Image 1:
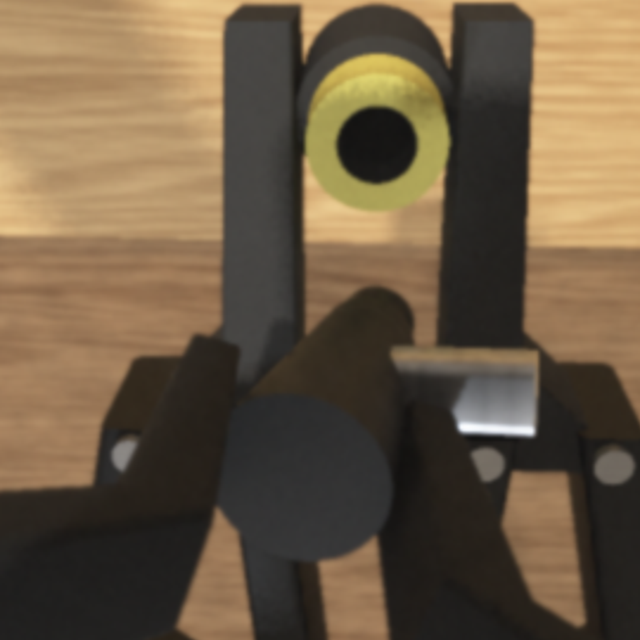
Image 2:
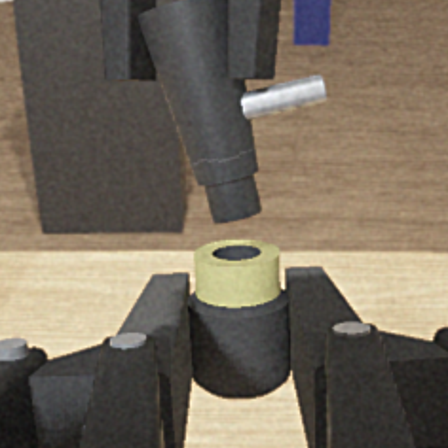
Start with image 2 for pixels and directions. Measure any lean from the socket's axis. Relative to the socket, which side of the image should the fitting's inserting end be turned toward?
Left
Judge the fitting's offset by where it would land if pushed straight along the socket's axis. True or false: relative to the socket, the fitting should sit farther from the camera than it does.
True
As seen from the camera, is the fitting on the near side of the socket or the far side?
near
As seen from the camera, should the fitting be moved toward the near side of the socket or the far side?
far
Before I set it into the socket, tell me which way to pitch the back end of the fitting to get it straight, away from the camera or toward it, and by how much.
Toward the camera by 7.3°
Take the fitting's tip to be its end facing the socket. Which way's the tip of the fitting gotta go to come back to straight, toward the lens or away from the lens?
Away
